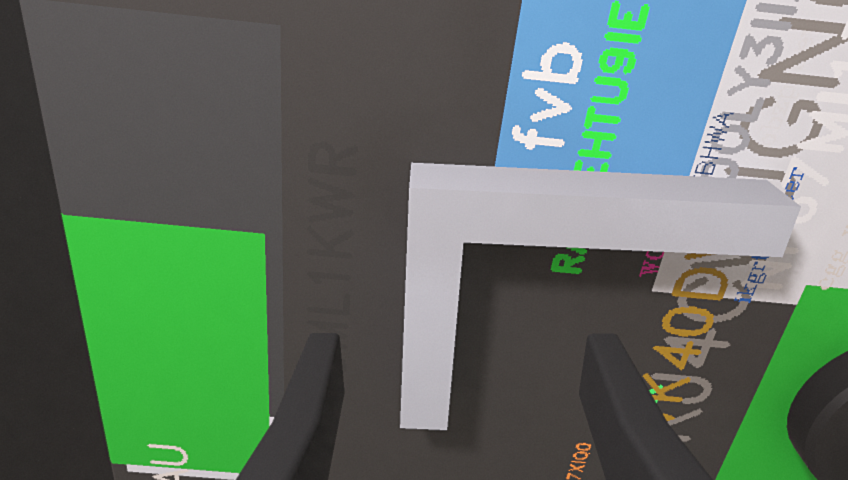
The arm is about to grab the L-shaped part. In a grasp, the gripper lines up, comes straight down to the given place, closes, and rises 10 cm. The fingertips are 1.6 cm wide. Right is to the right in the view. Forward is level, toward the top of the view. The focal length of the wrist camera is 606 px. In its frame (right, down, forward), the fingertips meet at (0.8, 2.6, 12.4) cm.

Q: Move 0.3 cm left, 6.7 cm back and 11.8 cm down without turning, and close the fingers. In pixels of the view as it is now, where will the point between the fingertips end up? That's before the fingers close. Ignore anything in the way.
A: (439, 310)

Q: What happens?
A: It's held firmly, and lifts cleanly.
